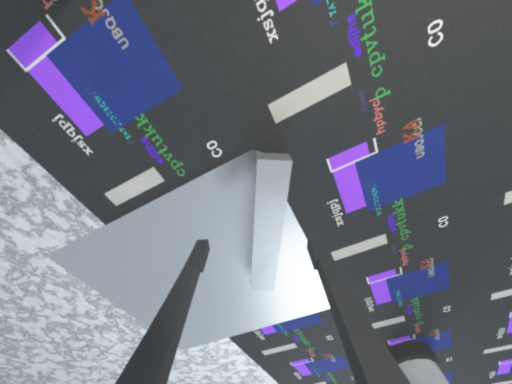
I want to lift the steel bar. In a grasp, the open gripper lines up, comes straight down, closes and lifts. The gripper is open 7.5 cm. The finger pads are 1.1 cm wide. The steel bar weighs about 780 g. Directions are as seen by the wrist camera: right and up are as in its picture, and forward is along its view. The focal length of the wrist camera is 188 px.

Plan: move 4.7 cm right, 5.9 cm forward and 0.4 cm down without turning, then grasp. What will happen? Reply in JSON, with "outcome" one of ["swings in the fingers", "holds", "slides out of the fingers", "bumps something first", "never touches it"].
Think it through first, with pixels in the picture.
Open fingertips: [265, 232] and [335, 230]
Their height above the table: 0.9 cm
Way in: a finger hits the steel bar at [264, 235].
Answer: {"outcome": "bumps something first"}
